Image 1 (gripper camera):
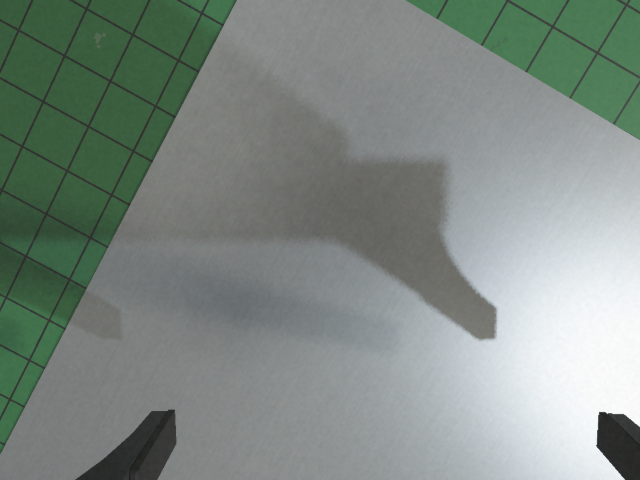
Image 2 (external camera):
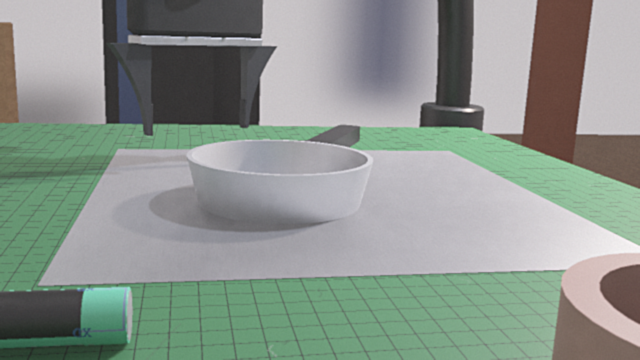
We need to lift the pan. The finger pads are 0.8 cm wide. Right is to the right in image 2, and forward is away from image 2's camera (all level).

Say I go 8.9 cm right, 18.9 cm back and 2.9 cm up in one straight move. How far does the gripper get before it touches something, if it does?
All the way
